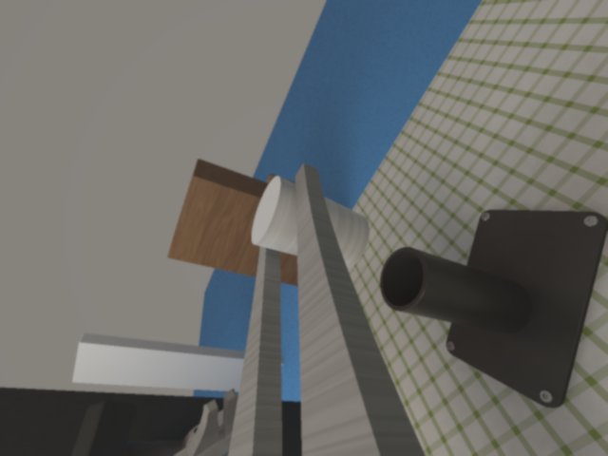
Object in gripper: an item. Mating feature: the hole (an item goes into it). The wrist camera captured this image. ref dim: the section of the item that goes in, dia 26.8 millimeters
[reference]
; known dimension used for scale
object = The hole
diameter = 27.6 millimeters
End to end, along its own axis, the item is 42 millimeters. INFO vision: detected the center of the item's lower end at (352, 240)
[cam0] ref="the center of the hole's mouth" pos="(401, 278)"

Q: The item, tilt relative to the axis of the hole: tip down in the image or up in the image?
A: down

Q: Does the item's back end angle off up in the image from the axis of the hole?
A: yes
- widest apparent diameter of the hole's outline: 56 px
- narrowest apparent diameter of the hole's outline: 40 px
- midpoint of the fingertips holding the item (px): (287, 199)
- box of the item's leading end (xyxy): [336, 215, 369, 267]
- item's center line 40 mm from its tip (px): (269, 211)
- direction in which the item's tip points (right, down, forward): [0.88, 0.31, 0.37]
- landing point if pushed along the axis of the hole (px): (409, 258)
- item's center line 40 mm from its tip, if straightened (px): (268, 215)
